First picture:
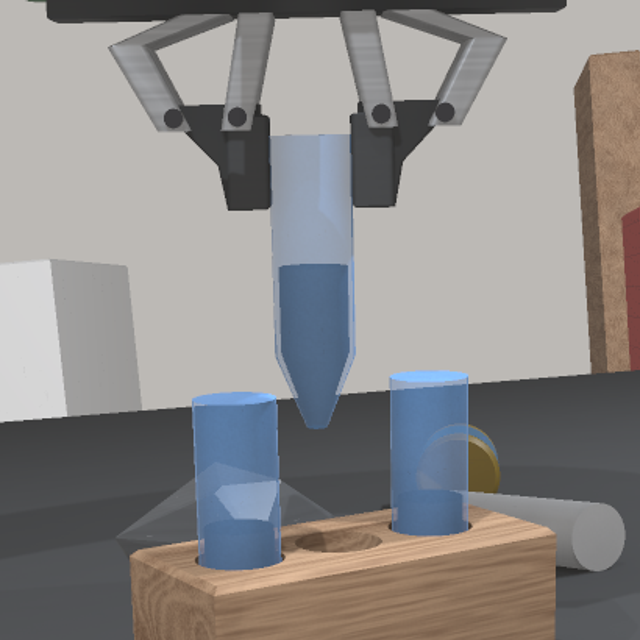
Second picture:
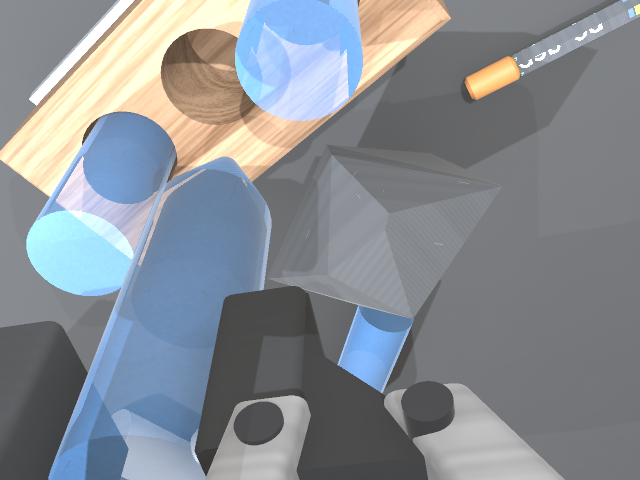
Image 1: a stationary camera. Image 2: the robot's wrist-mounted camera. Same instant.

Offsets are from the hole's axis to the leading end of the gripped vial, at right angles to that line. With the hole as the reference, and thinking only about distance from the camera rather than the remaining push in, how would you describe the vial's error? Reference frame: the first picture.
Further from the camera than the target

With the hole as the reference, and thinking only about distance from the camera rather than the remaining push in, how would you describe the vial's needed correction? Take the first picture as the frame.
Closer to the camera

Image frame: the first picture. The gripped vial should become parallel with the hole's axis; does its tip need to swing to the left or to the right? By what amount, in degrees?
0°

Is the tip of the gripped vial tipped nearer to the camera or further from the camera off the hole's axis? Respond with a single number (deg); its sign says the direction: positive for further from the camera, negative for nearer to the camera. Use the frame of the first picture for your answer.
0

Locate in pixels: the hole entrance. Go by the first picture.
[338, 541]

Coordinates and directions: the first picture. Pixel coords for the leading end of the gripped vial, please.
[317, 427]

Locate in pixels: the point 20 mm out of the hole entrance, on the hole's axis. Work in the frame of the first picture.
[336, 464]

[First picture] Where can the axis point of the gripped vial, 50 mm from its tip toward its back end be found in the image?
[312, 227]

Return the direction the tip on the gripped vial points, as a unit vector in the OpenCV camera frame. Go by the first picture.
[0.02, 0.97, 0.25]

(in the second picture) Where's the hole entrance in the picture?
[211, 78]

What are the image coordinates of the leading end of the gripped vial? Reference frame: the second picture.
[225, 168]

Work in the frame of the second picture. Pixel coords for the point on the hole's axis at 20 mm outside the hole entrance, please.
[197, 118]

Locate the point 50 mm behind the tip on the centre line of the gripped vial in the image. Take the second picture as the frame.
[179, 352]

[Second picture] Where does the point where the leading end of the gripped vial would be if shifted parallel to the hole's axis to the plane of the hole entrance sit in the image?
[241, 105]

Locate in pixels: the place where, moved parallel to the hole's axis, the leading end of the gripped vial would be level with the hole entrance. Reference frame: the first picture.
[319, 535]

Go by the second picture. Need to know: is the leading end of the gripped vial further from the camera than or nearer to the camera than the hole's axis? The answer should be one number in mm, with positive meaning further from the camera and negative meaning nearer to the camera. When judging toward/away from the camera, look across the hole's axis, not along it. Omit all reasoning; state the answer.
4.0

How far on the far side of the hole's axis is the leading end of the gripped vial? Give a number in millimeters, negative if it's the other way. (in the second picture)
4.0

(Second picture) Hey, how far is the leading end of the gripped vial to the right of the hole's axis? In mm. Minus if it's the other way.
7.9
